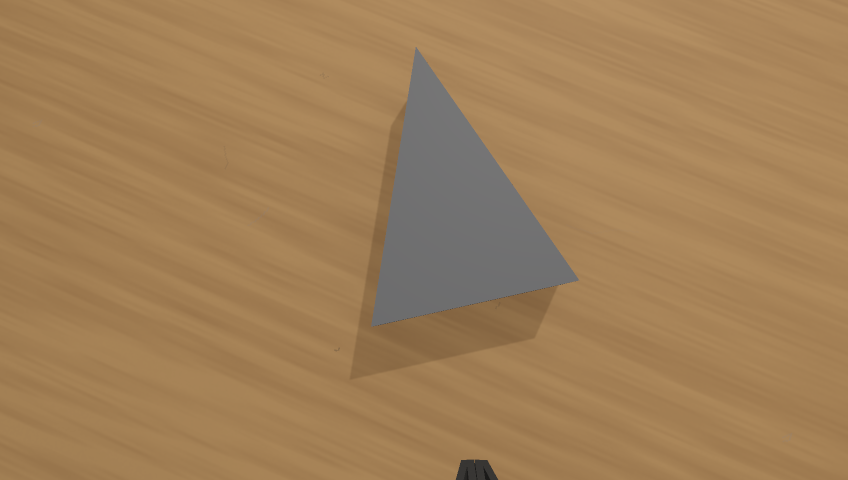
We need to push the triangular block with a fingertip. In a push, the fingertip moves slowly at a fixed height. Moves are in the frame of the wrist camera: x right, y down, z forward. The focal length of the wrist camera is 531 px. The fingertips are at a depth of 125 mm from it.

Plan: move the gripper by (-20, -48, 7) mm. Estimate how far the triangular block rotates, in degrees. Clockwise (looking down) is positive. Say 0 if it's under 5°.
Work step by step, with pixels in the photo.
The push goes from (474, 469) to (389, 264).
In the photo, it goes mostly up.
The center of mass is at (452, 221).
The push's line passes left of the center of mass.
Pushing up, left of the center of mass, turns it clockwise.
Answer: 25
